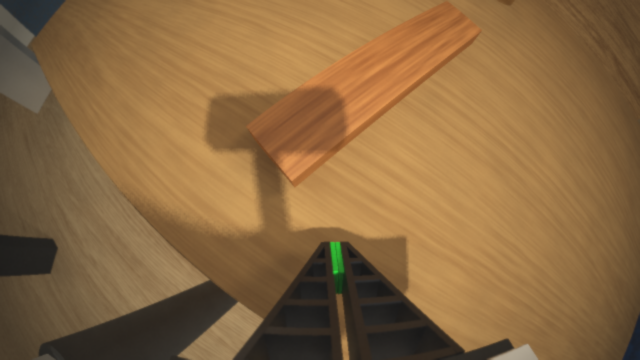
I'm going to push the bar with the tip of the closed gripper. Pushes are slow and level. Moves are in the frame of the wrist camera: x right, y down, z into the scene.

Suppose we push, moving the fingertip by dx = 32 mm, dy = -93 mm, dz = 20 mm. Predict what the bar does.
It slides, and turns clockwise by about 10° (seen from above).
